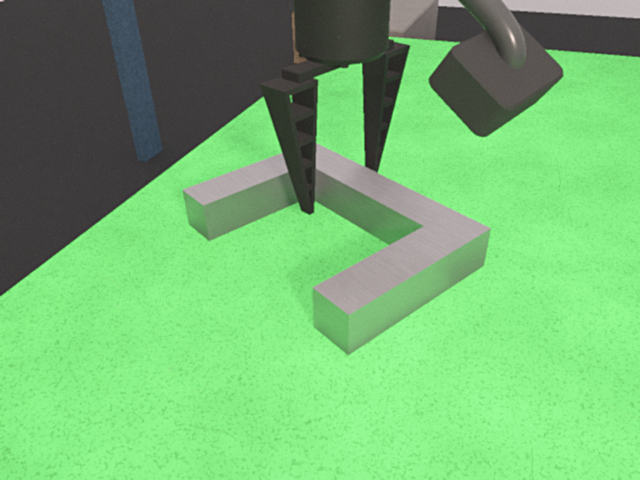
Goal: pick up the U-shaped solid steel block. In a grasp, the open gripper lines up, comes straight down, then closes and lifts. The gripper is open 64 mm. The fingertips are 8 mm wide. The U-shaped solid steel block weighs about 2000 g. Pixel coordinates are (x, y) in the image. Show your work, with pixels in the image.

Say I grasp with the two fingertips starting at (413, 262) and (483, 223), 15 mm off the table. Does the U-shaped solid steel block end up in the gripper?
Way in: a finger hits the U-shaped solid steel block at (404, 245).
Answer: No.
